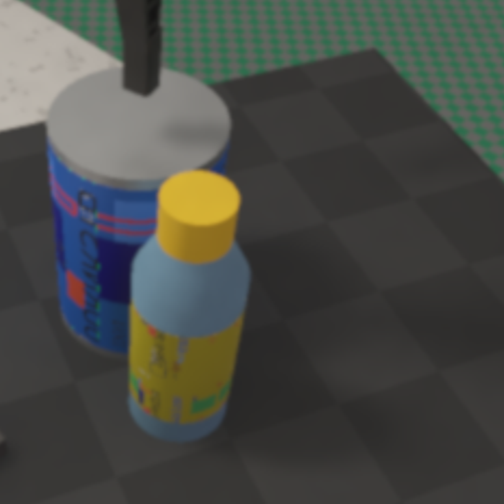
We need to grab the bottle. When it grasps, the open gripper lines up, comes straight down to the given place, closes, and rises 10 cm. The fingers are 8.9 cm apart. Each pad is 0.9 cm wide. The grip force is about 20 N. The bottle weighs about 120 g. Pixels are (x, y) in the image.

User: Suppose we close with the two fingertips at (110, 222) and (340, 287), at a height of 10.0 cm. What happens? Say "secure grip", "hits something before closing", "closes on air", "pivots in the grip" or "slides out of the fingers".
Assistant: secure grip
